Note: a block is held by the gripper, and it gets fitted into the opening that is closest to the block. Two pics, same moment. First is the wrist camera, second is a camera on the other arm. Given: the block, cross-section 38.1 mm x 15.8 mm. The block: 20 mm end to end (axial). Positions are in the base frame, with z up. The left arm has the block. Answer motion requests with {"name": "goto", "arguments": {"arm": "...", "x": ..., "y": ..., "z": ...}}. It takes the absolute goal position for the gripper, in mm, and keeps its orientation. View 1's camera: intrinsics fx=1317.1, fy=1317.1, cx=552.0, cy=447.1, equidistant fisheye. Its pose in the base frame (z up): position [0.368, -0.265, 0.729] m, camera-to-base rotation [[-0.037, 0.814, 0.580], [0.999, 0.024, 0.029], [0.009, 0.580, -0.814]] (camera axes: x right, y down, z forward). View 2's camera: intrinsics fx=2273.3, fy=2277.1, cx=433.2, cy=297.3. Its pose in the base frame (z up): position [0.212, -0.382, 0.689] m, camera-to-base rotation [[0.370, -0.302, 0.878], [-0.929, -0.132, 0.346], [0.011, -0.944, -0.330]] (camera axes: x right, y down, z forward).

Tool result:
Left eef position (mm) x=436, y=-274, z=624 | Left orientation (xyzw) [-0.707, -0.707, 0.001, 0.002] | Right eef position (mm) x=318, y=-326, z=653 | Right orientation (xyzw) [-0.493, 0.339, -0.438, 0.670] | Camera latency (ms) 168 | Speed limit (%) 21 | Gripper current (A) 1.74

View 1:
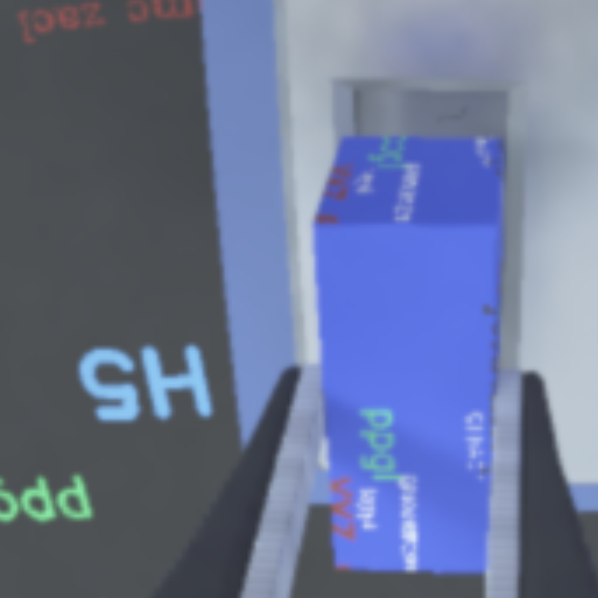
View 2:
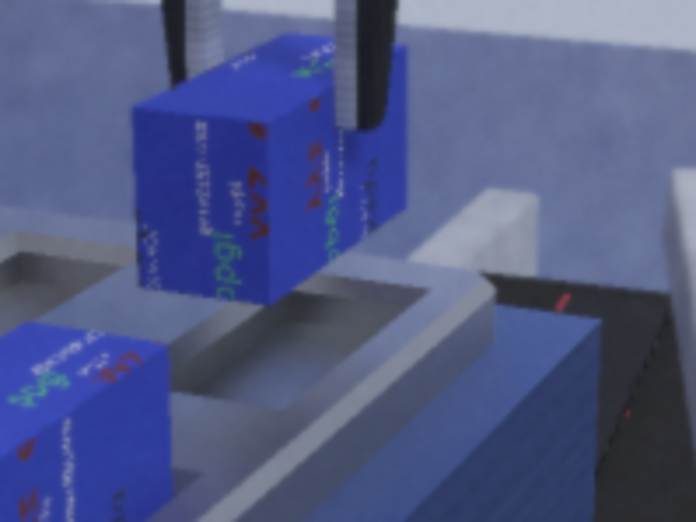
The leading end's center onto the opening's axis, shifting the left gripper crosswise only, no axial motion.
{"name": "goto", "arguments": {"arm": "left", "x": 436, "y": -274, "z": 624}}
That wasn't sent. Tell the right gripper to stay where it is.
{"name": "goto", "arguments": {"arm": "right", "x": 318, "y": -326, "z": 653}}
